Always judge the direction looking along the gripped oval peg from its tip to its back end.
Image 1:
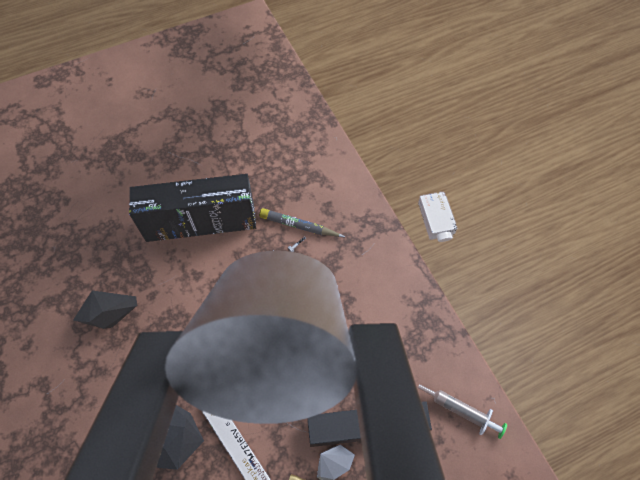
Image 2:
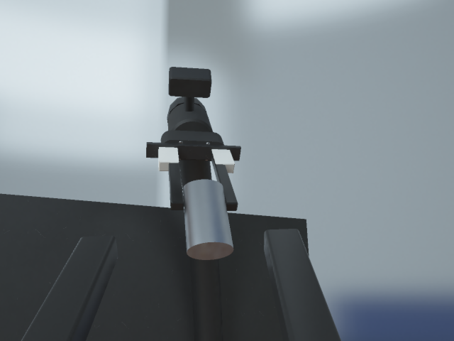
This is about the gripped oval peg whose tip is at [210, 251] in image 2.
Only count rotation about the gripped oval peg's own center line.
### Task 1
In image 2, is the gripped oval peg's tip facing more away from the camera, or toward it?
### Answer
toward
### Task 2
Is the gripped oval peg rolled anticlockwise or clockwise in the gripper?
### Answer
anticlockwise
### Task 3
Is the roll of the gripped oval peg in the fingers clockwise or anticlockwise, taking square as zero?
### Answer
anticlockwise
